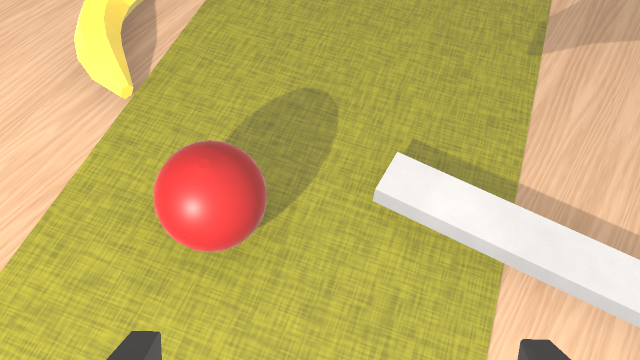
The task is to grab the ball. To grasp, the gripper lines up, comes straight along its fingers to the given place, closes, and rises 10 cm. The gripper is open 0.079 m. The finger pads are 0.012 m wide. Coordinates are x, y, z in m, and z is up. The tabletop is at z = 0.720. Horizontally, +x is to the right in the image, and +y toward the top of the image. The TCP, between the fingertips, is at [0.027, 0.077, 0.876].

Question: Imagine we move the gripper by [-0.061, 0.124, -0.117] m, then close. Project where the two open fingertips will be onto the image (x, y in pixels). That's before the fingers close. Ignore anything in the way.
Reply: [124, 179] and [277, 183]

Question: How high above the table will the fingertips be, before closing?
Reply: 0.039 m

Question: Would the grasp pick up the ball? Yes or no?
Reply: Yes
